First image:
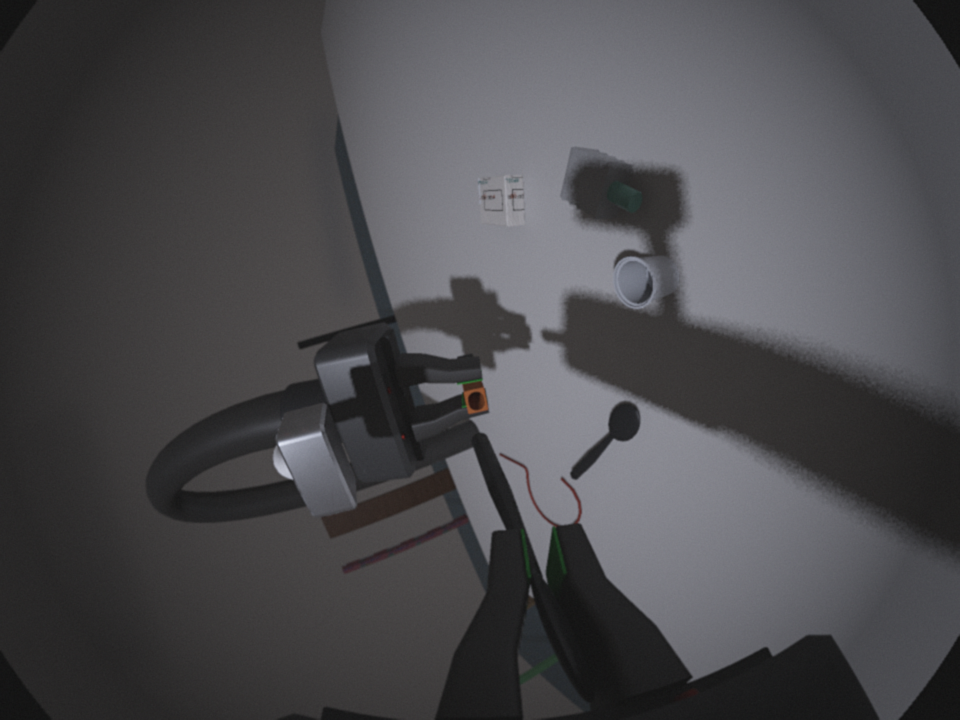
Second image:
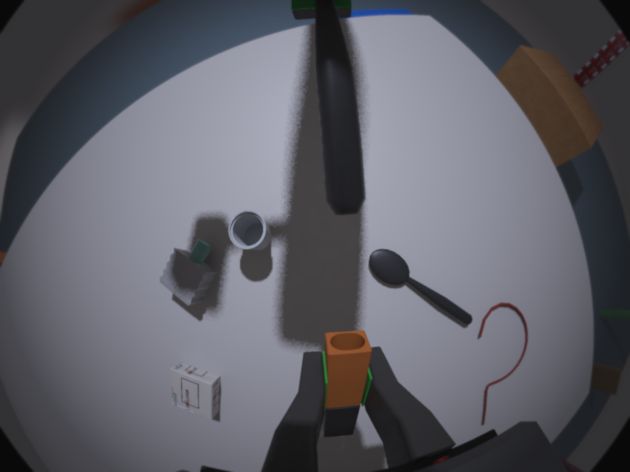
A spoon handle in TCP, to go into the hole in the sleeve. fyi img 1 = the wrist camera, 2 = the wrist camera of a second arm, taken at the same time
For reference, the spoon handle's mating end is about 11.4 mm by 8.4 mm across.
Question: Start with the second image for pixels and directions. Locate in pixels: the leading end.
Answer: [346, 213]

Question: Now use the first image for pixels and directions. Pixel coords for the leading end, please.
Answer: [479, 438]

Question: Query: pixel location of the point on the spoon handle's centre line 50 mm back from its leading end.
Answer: [503, 499]

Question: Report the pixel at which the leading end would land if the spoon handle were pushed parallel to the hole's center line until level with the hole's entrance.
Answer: [469, 397]

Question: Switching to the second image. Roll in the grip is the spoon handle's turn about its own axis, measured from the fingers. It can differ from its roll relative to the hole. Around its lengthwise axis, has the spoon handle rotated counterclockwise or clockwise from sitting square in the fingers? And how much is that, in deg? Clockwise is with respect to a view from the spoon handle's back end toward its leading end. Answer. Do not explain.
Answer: Counterclockwise, 20°

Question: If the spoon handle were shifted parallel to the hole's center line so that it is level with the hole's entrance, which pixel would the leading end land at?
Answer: [340, 347]

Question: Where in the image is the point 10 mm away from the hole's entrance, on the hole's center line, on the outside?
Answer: [349, 320]

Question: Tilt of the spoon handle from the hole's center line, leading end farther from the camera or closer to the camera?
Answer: Closer

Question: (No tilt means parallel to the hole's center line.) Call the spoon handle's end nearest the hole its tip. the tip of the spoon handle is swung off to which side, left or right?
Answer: right

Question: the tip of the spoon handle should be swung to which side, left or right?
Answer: left

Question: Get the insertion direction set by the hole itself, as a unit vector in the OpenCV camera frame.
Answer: [0.01, 0.98, 0.22]

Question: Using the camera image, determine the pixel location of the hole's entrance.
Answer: [347, 341]

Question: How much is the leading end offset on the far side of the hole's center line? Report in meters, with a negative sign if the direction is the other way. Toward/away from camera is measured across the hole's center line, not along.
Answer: -0.0041

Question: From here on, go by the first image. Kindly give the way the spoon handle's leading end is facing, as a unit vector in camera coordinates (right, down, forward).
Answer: [-0.17, -0.23, 0.96]

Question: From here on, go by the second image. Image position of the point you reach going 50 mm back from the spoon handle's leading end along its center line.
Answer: [332, 55]

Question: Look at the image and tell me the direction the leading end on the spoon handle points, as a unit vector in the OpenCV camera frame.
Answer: [0.07, 0.99, 0.15]

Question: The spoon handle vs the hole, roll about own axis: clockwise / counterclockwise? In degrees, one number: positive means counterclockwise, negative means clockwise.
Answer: 11

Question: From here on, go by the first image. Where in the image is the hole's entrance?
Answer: [476, 401]

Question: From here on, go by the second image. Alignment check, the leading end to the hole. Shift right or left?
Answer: Right

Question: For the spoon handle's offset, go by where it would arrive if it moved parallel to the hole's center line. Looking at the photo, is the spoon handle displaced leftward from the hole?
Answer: Yes

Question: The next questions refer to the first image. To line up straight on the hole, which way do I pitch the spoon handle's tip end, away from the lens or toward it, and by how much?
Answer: Toward the lens, 3°

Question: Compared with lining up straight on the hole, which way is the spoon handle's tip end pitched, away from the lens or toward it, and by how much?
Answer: Away from the lens, 3°
